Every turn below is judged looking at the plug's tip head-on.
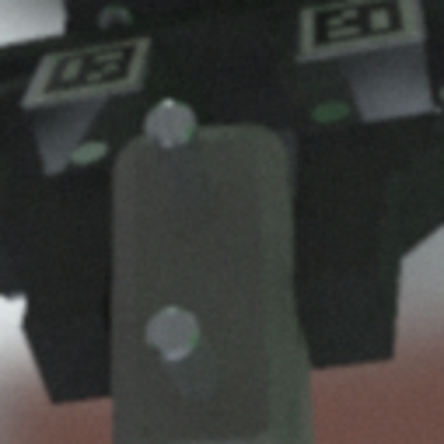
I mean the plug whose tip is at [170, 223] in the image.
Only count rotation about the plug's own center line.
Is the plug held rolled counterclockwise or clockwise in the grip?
Clockwise
